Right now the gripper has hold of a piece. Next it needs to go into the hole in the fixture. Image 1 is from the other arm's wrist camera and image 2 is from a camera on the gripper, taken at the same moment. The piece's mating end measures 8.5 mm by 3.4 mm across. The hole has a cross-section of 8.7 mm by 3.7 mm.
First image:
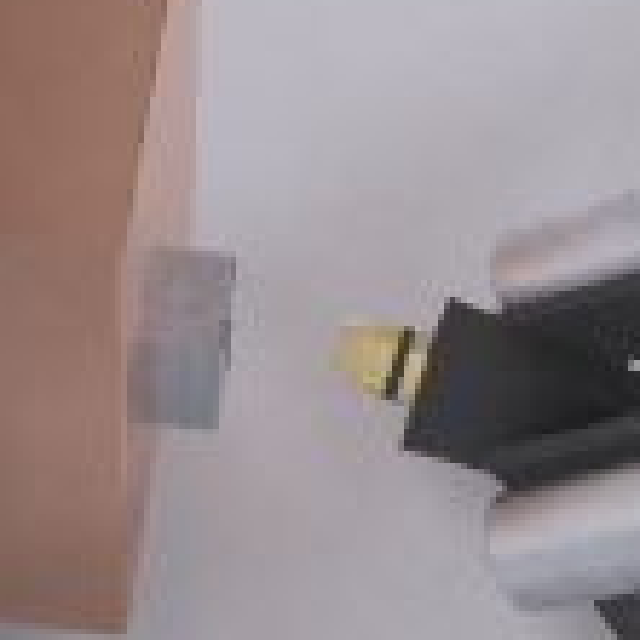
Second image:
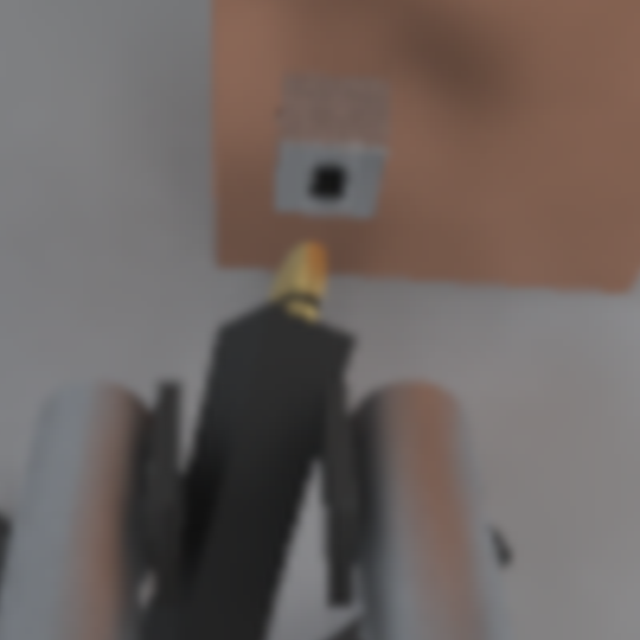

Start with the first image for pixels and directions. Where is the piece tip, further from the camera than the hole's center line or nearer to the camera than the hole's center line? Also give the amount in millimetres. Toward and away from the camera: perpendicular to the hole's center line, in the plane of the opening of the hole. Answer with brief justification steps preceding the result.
The first image: tip at (336, 343), hole at (227, 344)
The second image: tip at (308, 250), hole at (328, 182)
Let g be the gap along the axis, d the offset away from the first image's camera, and s the offset downward in the first image
s ≈ -1.5 mm
In the first image it looks 10.9 mm out along the axis: 1.0 g + 0.04 d = 10.9
In the second image it looks -1.7 mm across the axis (right is positive): 0.49 d - 0.87 s = -1.7
Solving: g = 11.1 mm, d = -6.1 mm
Answer: nearer, 6.1 mm
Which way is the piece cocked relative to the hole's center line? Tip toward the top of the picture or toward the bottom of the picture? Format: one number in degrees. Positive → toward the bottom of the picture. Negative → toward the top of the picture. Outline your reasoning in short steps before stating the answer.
Tip at (336, 343)
20 mm back along its center line: (523, 405)
If it were straight, that would be at (531, 369)
The difference has a component of 36.7 px toward the bottom of the picture
At about 9.74 px/mm, that's 36.7 / 9.74 = 3.8 mm
Its back end leans asin(3.8 / 20) = 11° that way, so its tip points toward the top of the picture
Answer: -11
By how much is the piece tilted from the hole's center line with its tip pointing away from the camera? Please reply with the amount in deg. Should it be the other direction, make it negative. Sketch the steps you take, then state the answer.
If it were straight, the piece would be seen about 90° from end-on
It's seen about 86° from end-on
Its back end leans 90 - 86 = 4° nearer to the camera, so its tip points further from the camera
Answer: 4
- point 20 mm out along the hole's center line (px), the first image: (418, 369)
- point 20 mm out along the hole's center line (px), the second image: (320, 351)
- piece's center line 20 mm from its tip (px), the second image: (258, 429)
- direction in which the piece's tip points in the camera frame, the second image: [0.26, -0.90, 0.36]
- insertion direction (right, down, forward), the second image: [0.06, -0.91, 0.40]
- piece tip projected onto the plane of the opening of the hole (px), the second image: (313, 155)
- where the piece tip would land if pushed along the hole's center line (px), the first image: (227, 330)
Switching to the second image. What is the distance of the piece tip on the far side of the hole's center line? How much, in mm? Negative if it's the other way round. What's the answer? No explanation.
-6.2
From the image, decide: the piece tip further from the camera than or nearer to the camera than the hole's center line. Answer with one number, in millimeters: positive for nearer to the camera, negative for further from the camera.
6.2
